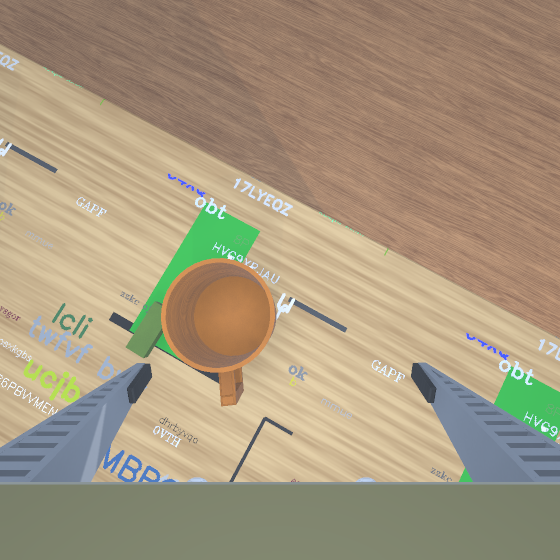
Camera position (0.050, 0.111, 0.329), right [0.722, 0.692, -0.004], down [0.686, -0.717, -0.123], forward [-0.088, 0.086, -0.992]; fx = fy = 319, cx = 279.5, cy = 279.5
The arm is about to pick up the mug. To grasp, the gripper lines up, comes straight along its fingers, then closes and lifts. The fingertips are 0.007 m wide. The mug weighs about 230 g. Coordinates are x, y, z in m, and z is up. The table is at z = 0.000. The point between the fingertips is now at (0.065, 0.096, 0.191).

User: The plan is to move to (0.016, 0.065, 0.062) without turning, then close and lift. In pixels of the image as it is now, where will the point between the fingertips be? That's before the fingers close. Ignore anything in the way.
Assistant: (213, 331)

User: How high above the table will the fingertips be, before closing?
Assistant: 0.062 m

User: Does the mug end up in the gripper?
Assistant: Yes.

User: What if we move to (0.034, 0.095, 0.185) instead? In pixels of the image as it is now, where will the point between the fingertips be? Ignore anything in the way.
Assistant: (231, 319)

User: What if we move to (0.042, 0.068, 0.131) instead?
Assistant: (223, 361)

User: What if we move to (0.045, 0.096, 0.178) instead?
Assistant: (250, 335)

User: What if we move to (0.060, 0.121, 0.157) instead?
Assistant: (308, 318)
